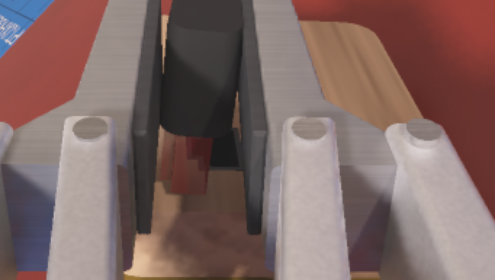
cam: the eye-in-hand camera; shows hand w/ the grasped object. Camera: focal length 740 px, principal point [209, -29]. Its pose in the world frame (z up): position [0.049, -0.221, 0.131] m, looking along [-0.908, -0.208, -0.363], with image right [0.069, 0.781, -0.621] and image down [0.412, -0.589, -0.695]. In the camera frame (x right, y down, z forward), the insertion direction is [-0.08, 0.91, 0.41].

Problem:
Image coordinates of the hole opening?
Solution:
[219, 147]
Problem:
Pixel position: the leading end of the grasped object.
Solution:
[188, 173]
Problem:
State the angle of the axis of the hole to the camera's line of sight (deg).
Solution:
52.7
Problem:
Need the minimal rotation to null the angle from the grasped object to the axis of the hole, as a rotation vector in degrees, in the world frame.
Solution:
[1, -2, 1]
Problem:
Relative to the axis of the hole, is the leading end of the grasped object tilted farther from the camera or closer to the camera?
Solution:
Farther
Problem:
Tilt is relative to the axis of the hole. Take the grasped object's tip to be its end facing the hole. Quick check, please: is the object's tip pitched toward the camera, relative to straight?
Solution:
No
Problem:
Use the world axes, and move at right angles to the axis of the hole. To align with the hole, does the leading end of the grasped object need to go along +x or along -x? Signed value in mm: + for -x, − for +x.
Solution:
12.1
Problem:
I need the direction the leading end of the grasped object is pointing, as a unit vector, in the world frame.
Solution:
[-0.04, -0.69, -0.72]
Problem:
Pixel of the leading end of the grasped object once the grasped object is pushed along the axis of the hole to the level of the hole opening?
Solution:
[187, 185]
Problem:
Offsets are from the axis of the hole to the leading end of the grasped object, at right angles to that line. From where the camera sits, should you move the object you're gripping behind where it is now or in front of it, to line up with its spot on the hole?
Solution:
Behind
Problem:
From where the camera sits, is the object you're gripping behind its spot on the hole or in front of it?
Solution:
In front
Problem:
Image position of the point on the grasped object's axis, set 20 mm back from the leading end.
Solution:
[198, 89]
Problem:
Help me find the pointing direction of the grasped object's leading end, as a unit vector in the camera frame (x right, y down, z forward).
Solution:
[-0.10, 0.89, 0.44]
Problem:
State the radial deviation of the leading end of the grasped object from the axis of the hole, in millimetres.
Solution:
14.1
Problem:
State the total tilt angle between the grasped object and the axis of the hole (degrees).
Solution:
2.3
